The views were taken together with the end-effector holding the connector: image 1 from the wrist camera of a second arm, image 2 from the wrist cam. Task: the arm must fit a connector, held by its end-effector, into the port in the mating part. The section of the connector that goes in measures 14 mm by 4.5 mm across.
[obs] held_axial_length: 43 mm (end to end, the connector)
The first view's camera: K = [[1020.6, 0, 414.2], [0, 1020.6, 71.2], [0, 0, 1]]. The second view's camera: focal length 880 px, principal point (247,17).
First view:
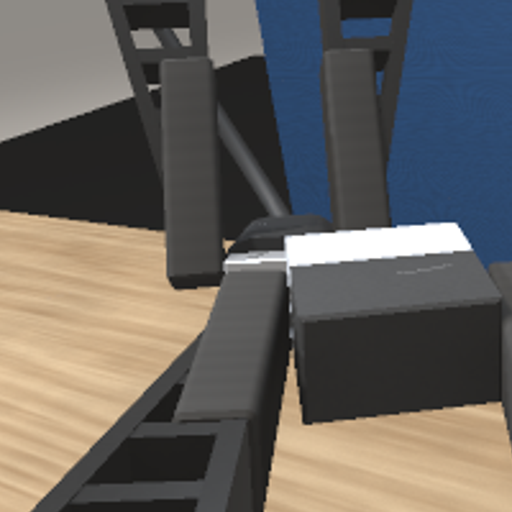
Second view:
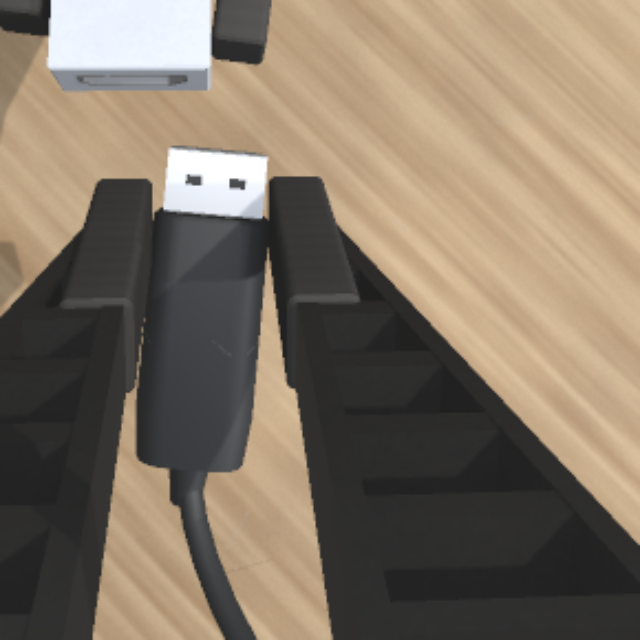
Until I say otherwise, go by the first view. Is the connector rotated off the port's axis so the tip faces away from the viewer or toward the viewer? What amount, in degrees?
16° toward
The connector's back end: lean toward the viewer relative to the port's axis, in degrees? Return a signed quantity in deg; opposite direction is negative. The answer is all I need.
-16
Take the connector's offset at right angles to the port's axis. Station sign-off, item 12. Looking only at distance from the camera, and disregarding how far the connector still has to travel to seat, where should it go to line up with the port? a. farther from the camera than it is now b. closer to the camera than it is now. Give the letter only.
b
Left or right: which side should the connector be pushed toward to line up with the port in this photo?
right
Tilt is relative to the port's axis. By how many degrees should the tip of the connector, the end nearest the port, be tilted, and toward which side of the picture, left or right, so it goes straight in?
3° to the right
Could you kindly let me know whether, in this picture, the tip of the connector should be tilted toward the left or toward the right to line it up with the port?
The tip should be tilted toward the right.
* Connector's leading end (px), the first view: (275,275)
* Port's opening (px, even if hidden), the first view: (372,274)
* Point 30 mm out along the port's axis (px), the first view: (345,198)
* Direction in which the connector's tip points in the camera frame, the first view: [0.07, -0.05, -1.00]
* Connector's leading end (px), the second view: (218,150)
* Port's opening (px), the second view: (133,80)
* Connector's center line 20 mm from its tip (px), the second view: (205,291)
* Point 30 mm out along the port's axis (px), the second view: (127,300)
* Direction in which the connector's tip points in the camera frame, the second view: [0.09, -0.99, 0.07]
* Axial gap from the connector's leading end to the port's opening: 9.6 mm
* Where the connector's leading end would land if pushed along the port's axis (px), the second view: (218,85)
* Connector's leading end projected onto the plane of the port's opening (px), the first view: (279,305)
